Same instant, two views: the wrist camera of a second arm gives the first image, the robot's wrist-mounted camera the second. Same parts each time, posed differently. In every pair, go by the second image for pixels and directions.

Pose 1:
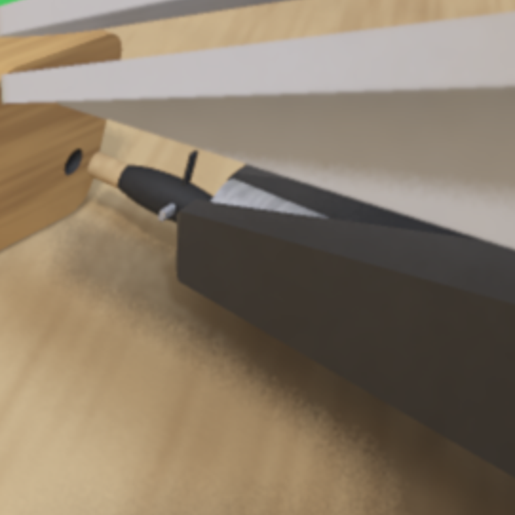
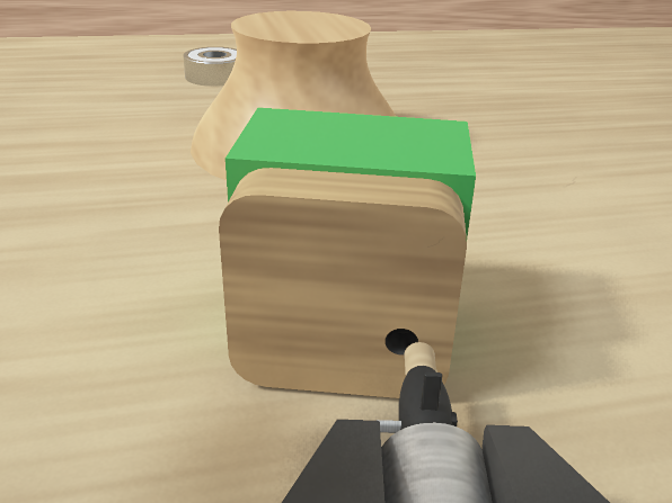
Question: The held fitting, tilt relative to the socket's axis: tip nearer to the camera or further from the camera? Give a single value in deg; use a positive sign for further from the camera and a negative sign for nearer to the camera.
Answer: 1
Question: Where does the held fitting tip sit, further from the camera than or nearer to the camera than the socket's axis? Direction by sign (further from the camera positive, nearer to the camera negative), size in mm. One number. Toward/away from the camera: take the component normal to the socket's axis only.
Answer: 0
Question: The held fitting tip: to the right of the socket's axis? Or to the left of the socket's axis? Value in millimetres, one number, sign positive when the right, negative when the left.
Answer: 3

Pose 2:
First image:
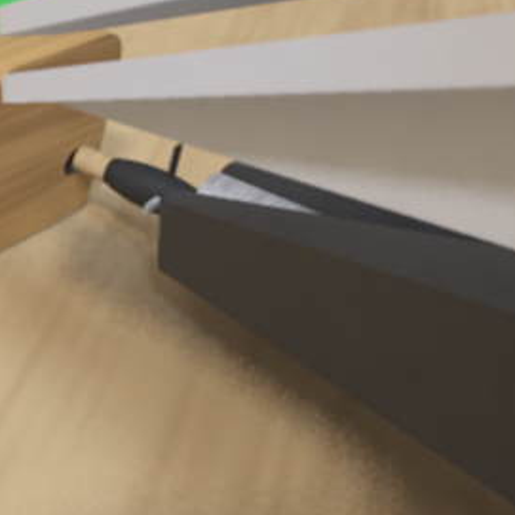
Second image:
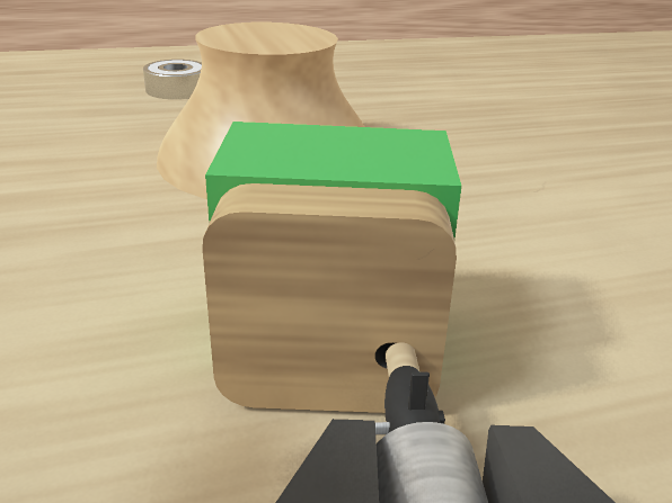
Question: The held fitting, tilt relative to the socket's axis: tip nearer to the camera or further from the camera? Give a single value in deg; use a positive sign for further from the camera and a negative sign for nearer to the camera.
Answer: 0
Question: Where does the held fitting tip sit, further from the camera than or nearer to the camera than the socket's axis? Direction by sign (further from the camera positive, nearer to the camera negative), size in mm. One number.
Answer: -1
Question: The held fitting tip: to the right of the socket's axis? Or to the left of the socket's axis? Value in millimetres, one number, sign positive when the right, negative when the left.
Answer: 1

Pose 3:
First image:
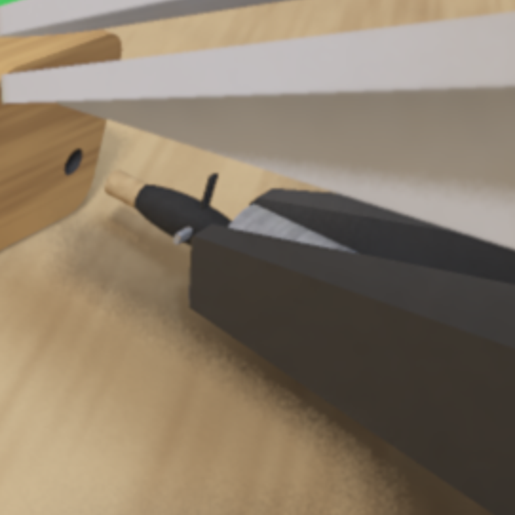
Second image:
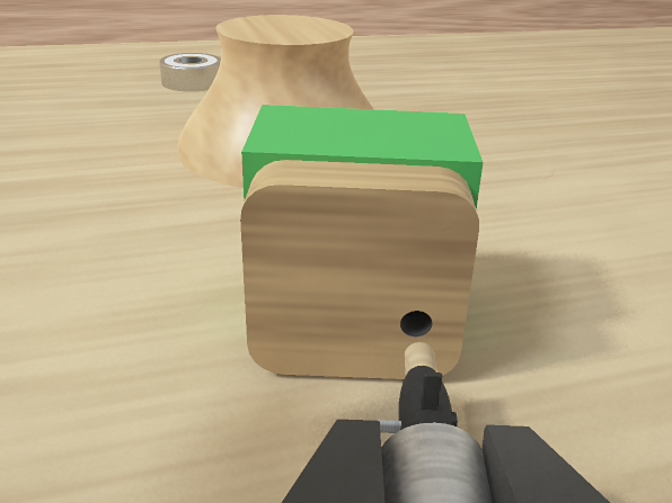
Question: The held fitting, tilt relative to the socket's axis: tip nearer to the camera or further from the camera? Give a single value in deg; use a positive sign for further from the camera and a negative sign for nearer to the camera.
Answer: 0
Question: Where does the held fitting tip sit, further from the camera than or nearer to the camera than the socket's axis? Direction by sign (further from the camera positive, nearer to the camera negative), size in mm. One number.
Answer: 0
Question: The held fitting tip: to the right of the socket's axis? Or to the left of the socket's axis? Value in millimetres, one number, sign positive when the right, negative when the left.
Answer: 0
